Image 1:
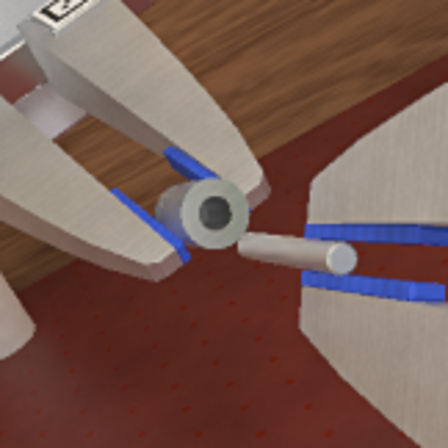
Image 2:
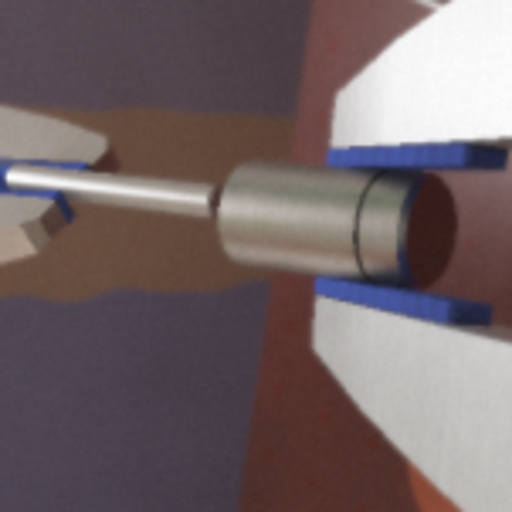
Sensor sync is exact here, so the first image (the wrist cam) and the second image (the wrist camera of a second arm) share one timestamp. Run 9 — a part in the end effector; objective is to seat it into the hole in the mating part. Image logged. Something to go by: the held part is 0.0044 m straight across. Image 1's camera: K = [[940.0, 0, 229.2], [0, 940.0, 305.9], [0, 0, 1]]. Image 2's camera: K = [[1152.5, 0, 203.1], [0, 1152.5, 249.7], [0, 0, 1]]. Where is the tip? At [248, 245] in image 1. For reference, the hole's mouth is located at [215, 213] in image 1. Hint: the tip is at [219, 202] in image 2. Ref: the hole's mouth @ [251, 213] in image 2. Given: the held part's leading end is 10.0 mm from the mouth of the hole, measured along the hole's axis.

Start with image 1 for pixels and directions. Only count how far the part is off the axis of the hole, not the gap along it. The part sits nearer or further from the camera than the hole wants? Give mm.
Further, 3.1 mm.
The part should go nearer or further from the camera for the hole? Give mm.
Nearer, 3.1 mm.
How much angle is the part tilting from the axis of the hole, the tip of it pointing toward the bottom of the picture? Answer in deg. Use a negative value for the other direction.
-1
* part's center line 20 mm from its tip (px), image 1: [289, 251]
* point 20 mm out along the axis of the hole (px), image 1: [249, 212]
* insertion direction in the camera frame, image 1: [-0.28, -0.08, 0.96]
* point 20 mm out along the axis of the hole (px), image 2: [129, 199]
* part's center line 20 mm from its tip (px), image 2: [110, 189]
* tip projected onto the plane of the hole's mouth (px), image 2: [282, 208]
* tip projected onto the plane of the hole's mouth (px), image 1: [232, 244]
